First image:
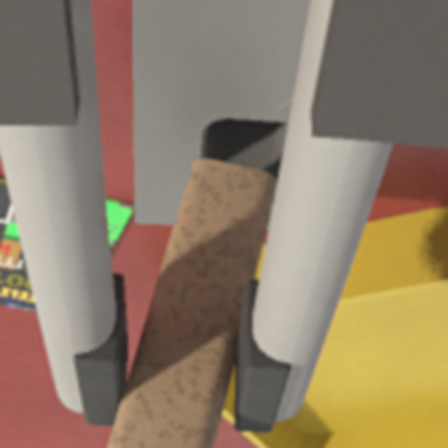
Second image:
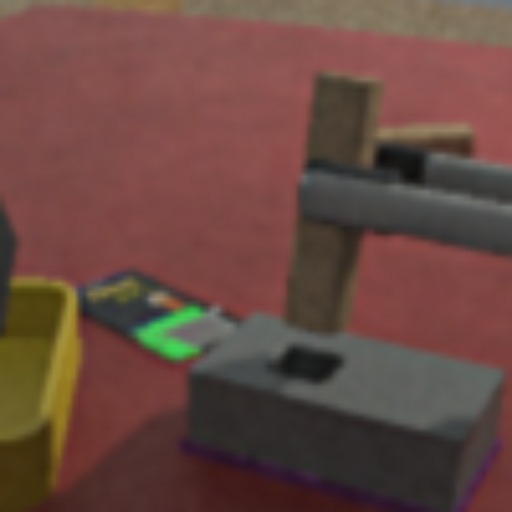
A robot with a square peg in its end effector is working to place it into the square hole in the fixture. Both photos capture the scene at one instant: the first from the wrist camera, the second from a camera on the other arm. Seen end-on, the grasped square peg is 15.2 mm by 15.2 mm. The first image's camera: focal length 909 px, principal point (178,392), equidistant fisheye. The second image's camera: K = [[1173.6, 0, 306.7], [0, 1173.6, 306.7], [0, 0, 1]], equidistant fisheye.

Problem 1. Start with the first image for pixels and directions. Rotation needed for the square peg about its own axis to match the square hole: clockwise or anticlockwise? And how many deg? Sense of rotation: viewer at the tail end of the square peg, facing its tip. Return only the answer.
1° clockwise
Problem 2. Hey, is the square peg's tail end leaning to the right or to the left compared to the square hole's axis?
Left
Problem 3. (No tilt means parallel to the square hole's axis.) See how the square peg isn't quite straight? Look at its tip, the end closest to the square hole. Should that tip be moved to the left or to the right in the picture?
Left
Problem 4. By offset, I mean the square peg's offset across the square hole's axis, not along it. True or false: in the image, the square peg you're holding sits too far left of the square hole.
True
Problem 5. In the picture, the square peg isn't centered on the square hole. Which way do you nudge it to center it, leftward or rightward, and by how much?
Rightward, 3.4 mm
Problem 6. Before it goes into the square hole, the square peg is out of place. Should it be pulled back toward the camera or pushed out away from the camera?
Pushed out
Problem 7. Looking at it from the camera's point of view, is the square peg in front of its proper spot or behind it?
front
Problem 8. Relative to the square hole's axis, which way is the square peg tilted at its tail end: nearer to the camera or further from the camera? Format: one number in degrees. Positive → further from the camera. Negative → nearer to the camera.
-1
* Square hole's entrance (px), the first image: (251,152)
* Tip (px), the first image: (232,188)
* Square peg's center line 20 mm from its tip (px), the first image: (208,279)
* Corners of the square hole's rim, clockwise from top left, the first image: (208,120), (303,126), (291,183), (202,177)
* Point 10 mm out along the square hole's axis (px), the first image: (251,194)
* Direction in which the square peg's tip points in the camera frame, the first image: [0.24, -0.88, 0.41]
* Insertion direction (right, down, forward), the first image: [0.04, -0.91, 0.41]
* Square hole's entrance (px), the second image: (305,363)
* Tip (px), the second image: (316,325)
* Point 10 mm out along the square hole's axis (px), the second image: (307,329)
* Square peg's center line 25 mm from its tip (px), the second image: (328,233)
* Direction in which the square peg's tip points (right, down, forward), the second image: [-0.13, 0.96, 0.25]
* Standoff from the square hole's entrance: 9.7 mm
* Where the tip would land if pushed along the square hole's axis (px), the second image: (314,358)
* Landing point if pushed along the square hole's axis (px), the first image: (233,148)
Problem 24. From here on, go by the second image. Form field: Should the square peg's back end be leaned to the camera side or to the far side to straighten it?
The back end should be leaned 11° to the camera side.
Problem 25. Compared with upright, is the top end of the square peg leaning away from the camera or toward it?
away
